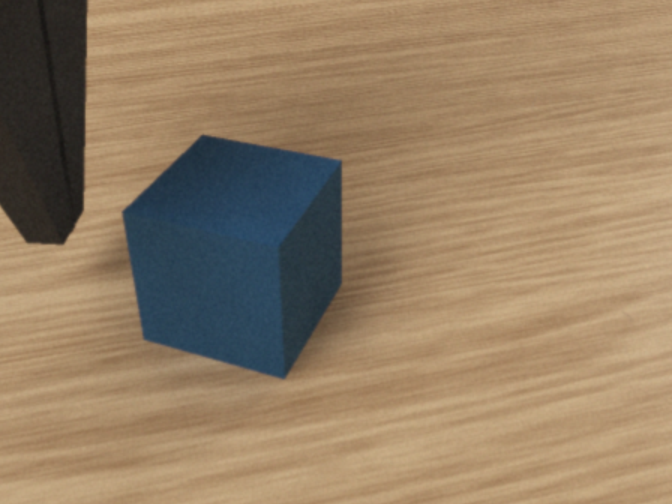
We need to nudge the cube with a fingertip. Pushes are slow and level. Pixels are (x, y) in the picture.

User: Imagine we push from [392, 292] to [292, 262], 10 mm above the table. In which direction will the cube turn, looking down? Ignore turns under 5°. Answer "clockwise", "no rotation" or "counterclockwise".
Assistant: counterclockwise
